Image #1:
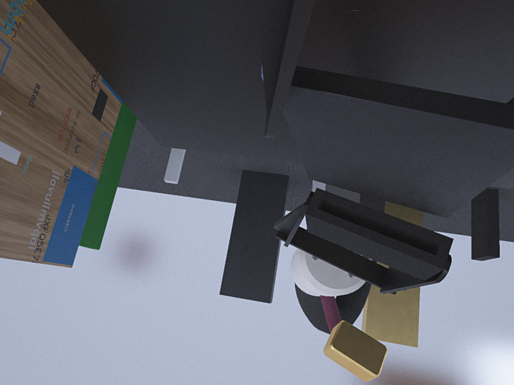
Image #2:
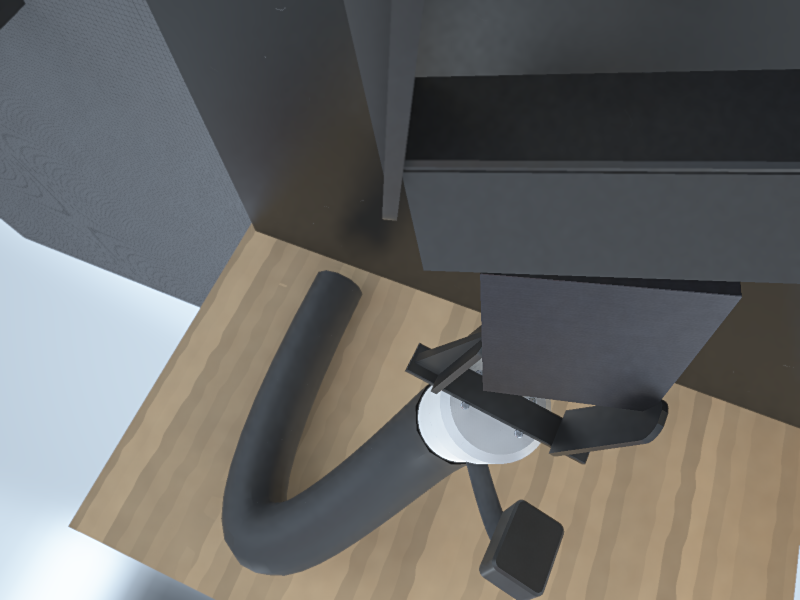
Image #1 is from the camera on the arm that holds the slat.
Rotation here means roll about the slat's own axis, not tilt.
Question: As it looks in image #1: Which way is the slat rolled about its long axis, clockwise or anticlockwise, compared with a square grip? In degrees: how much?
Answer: Clockwise, 15.2°
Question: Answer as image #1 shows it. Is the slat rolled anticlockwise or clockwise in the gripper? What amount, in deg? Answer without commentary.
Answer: Clockwise, 15.2°
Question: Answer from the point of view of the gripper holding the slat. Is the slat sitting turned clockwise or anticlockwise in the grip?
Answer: Clockwise
